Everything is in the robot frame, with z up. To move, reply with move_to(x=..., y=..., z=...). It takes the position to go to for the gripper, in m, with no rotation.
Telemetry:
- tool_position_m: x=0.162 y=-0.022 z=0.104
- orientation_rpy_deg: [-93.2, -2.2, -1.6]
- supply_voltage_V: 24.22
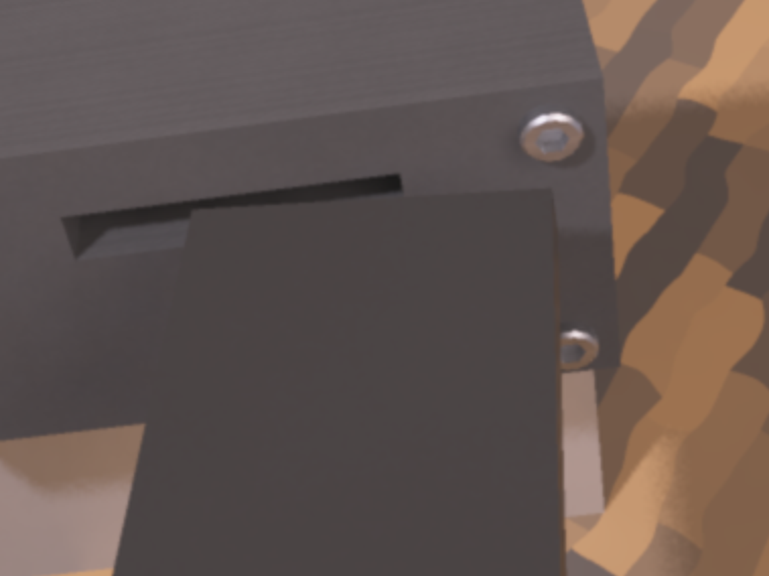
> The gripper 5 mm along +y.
move_to(x=0.162, y=-0.017, z=0.104)
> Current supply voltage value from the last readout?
24.22 V
